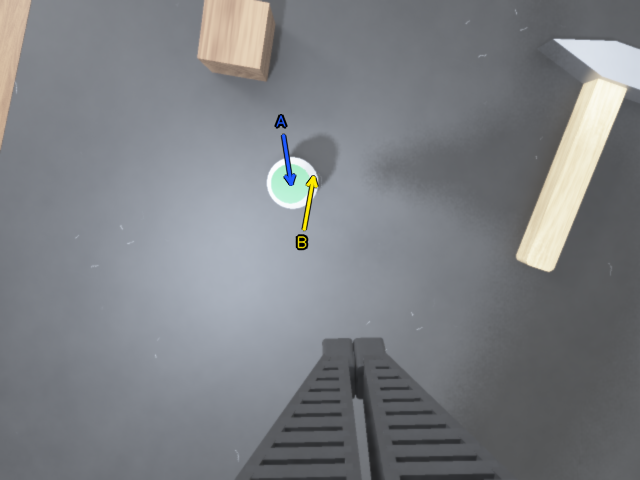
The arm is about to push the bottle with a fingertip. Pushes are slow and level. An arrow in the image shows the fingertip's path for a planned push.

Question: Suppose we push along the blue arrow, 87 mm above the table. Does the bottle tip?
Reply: Yes.
